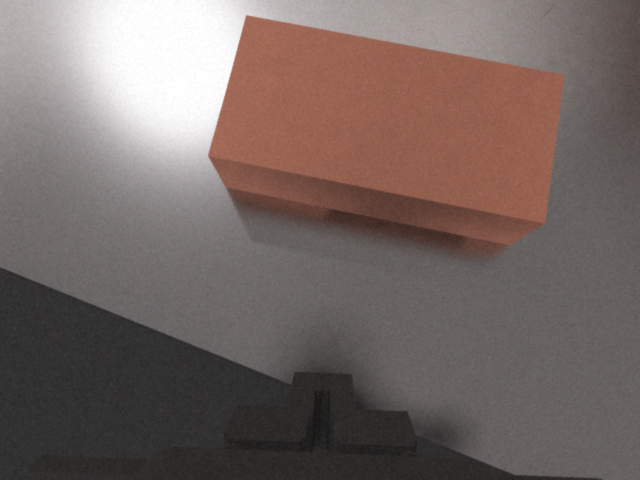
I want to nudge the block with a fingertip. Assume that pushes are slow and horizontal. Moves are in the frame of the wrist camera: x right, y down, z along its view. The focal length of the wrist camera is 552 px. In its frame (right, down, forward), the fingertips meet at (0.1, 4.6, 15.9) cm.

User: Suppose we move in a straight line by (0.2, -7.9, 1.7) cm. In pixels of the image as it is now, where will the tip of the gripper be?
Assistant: (329, 136)

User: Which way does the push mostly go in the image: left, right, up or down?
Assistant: up

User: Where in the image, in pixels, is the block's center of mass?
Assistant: (383, 134)

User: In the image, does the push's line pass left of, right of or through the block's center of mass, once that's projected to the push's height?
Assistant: Left of it

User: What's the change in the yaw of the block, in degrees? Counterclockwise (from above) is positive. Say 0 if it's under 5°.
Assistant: -28
